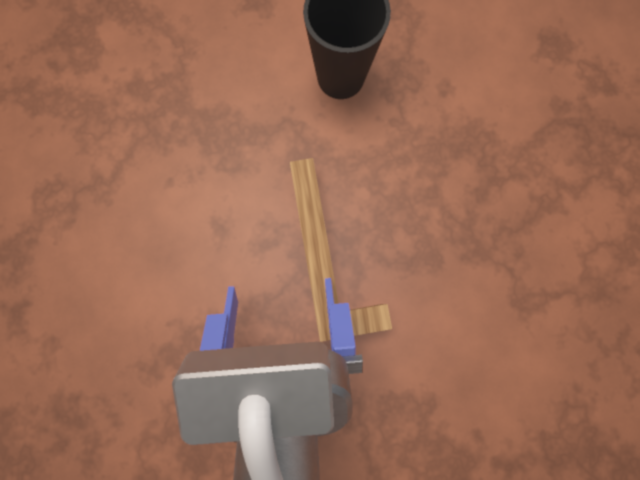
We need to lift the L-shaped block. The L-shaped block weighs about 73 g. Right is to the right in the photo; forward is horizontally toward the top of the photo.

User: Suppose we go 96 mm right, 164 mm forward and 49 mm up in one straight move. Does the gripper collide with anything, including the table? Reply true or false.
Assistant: false
